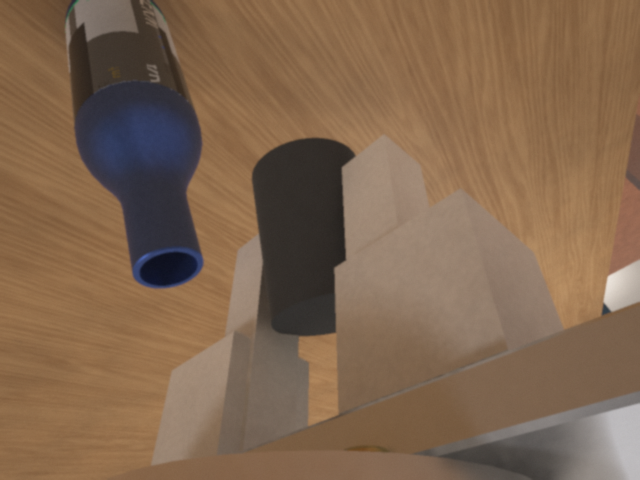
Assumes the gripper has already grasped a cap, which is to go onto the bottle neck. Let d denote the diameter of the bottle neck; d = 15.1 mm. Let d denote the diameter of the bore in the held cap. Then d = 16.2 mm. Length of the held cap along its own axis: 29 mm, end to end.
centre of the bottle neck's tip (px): (169, 269)
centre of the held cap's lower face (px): (305, 172)
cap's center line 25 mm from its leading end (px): (329, 292)
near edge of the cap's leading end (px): (302, 137)
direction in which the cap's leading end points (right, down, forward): [-0.18, -0.87, 0.46]
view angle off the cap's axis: 54°
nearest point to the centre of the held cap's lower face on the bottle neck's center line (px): (171, 278)
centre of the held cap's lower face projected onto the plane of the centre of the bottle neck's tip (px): (301, 164)
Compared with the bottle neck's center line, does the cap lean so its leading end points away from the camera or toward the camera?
toward
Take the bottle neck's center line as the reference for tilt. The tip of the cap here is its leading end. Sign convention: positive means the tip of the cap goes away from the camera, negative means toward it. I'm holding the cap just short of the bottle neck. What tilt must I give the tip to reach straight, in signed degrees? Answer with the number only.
7
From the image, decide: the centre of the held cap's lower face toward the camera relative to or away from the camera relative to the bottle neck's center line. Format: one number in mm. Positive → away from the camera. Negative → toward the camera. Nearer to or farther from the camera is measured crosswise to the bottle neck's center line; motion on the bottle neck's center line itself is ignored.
-19.8
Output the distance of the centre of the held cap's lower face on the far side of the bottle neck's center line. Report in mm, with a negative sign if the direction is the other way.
-19.8
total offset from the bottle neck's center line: 37.8 mm
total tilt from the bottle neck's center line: 13°
